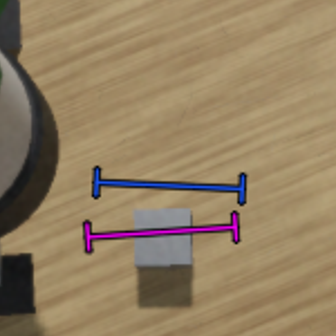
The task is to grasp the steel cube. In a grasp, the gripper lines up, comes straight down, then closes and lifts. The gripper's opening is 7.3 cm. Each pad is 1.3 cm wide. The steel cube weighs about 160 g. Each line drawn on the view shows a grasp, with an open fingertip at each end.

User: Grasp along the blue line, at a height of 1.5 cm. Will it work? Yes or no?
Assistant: No
